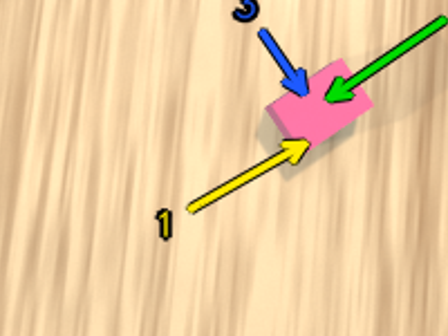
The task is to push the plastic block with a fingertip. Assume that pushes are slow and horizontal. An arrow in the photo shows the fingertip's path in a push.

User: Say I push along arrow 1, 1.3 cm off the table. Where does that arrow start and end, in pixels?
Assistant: From [191, 208] to [304, 143]

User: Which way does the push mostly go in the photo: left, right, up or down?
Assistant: right

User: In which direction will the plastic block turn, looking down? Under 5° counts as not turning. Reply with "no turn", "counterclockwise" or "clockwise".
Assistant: counterclockwise
